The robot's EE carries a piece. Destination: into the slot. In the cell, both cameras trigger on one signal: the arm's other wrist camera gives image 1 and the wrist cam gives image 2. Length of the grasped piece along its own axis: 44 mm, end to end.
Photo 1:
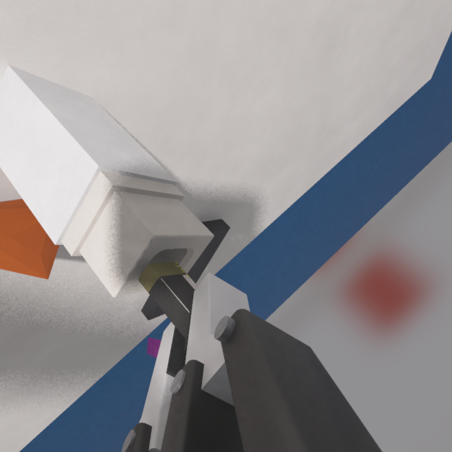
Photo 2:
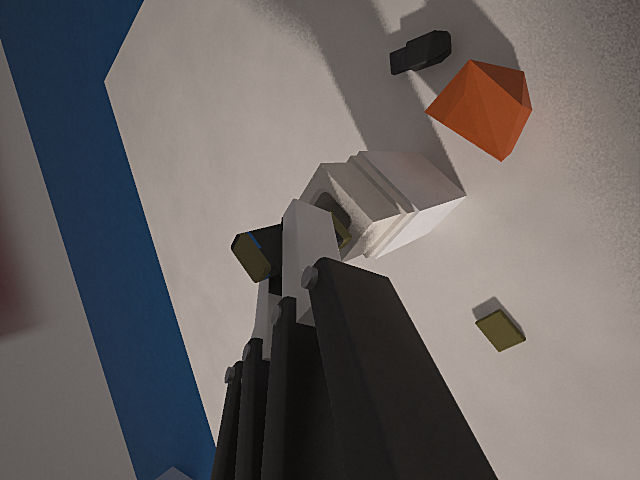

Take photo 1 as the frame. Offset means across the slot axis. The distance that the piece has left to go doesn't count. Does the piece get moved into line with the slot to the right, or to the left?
right
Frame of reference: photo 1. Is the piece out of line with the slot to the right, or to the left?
left
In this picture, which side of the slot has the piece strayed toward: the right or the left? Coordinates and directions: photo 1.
It has strayed toward the left.
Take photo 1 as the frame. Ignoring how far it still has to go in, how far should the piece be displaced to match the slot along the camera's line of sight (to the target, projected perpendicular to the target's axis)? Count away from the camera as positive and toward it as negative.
+6.3 mm
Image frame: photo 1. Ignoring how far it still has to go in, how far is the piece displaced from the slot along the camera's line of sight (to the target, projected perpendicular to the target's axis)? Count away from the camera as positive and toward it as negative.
-6.3 mm
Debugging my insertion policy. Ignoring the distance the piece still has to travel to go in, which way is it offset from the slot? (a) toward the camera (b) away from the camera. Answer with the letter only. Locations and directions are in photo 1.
a
